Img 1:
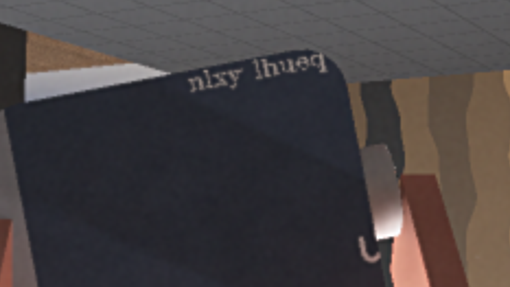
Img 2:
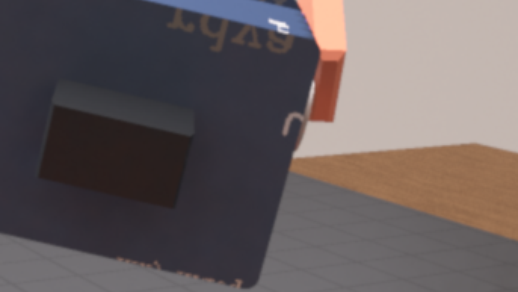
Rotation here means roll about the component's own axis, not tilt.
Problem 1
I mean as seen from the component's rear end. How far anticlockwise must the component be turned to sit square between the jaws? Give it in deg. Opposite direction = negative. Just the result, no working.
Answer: -11
